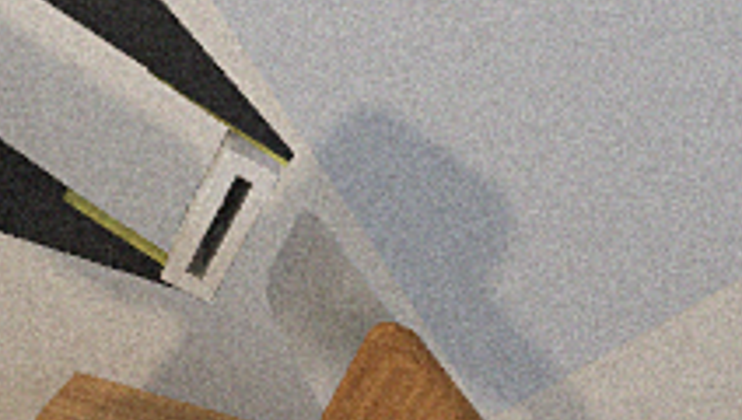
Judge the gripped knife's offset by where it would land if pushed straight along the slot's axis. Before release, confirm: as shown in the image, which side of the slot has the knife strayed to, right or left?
Right
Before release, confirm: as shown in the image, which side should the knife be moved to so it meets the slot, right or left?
Left
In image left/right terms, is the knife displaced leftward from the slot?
No
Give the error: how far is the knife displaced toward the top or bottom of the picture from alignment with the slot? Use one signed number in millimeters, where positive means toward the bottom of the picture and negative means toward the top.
+3 mm
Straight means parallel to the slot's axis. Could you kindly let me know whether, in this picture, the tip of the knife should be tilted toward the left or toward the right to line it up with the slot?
The tip should be tilted toward the right.
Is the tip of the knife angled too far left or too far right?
Too far left
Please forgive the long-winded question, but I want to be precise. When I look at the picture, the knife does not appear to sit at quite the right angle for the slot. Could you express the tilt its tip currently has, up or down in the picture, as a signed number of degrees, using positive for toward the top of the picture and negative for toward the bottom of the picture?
+5°
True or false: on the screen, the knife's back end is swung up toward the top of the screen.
False
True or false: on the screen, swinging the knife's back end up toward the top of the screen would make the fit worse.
False
